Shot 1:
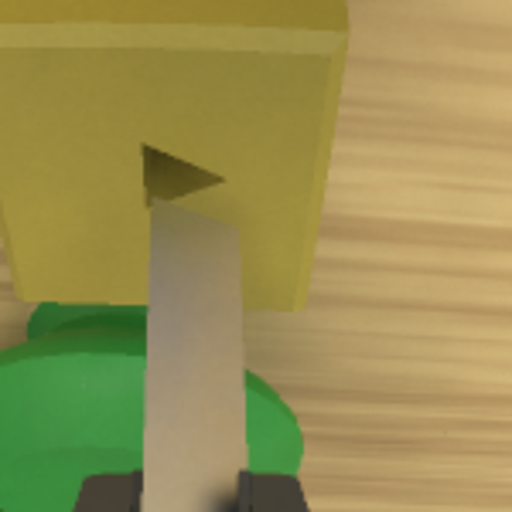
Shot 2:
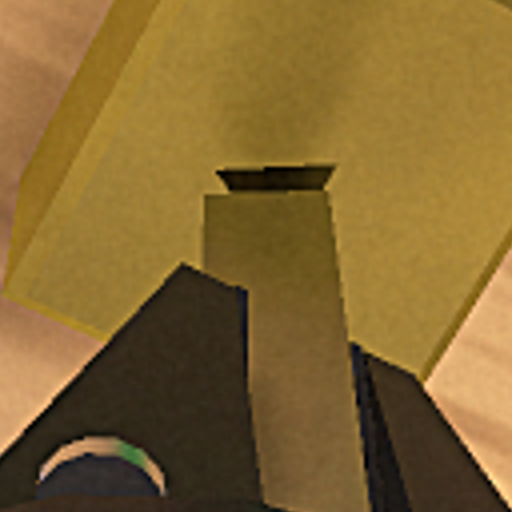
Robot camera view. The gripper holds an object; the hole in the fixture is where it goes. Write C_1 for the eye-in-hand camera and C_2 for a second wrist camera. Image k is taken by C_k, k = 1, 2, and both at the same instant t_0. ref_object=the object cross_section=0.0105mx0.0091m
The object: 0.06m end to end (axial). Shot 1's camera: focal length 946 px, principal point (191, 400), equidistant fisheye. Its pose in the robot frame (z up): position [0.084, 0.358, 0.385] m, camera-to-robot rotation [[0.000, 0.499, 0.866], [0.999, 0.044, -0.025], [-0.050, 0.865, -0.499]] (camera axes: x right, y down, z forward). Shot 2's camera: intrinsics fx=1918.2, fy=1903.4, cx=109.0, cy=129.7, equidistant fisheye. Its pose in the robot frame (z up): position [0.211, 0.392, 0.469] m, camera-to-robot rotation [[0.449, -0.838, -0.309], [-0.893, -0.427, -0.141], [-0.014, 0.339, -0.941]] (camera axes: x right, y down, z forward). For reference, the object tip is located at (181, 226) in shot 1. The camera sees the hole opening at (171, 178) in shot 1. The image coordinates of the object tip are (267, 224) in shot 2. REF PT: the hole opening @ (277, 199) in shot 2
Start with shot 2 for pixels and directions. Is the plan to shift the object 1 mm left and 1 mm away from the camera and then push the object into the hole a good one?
Not yet. That move goes the wrong way. Swing the object's rear end 2.4° right, pivoting on its tip. Move the object 1 mm right and 1 mm away from the camera. Then guide it straight in.
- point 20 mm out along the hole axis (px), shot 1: (159, 324)
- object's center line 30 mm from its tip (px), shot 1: (180, 482)
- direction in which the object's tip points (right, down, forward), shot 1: [0.00, -0.86, 0.50]
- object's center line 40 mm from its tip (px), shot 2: (276, 445)
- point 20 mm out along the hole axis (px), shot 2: (294, 293)
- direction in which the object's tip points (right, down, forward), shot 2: [0.06, -0.32, 0.95]
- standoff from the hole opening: 7 mm
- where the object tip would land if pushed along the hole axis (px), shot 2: (262, 193)
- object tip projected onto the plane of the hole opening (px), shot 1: (185, 178)
